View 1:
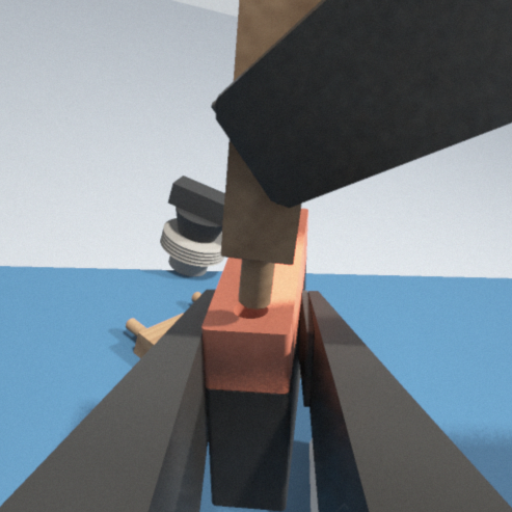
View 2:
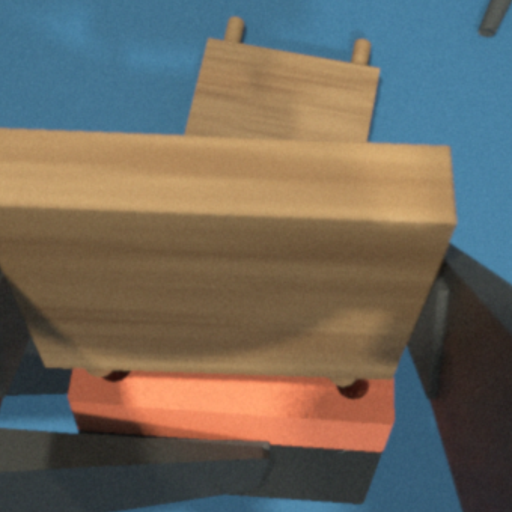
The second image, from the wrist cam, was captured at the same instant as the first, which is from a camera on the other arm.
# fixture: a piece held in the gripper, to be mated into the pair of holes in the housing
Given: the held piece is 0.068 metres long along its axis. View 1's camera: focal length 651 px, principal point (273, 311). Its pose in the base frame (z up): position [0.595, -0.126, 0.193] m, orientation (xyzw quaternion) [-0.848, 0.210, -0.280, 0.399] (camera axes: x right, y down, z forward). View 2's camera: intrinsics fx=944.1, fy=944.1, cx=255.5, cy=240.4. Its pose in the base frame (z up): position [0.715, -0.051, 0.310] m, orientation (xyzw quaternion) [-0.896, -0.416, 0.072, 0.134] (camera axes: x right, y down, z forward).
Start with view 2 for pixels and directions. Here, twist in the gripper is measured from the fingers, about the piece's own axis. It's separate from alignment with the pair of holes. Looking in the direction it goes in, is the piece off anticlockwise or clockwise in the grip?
clockwise
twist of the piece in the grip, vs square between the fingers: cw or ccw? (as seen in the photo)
cw
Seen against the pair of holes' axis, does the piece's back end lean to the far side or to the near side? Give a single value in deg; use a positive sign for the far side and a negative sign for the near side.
-6
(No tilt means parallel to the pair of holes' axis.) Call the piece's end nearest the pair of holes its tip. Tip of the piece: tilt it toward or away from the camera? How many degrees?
Toward, 6°
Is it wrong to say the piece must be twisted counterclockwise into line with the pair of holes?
Yes
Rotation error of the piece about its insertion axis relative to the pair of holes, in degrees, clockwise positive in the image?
-2
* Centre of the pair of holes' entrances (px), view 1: (264, 257)
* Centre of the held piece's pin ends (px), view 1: (263, 250)
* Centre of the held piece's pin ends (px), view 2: (221, 367)
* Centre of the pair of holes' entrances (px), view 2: (233, 375)
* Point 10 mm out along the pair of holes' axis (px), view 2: (234, 351)
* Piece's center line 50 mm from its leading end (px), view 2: (219, 241)
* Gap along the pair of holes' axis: 3 mm
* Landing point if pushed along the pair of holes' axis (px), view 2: (220, 375)
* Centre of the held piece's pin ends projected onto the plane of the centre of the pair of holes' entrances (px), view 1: (263, 262)
